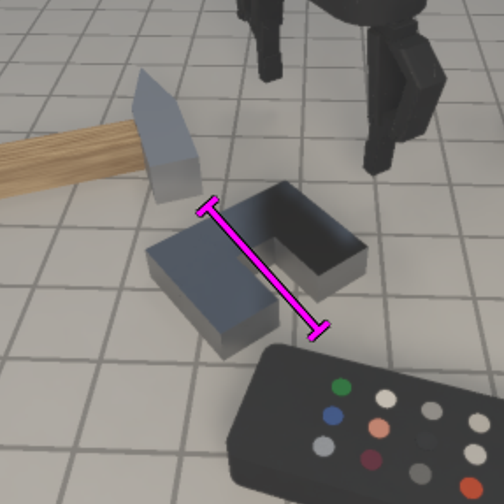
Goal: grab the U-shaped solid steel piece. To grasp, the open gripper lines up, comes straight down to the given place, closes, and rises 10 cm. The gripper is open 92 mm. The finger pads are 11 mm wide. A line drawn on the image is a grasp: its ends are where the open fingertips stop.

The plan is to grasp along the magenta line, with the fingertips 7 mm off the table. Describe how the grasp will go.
It's held firmly, and lifts cleanly.
